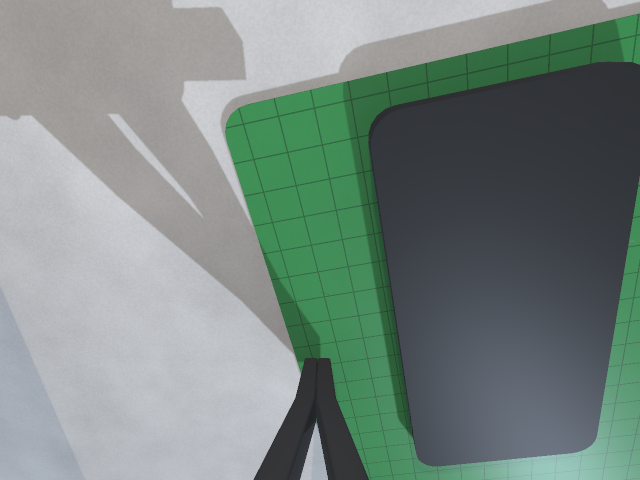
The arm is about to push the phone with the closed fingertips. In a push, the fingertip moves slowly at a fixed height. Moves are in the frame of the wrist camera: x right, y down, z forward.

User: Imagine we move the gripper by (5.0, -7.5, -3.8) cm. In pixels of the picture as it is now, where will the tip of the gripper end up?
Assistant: (496, 152)

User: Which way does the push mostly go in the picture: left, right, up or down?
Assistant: up

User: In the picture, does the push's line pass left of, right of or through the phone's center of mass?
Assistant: Left of it

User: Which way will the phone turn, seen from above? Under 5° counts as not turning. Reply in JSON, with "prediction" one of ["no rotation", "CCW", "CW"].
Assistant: {"prediction": "CW"}

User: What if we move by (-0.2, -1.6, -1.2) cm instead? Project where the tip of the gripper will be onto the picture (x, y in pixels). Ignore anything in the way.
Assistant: (311, 337)
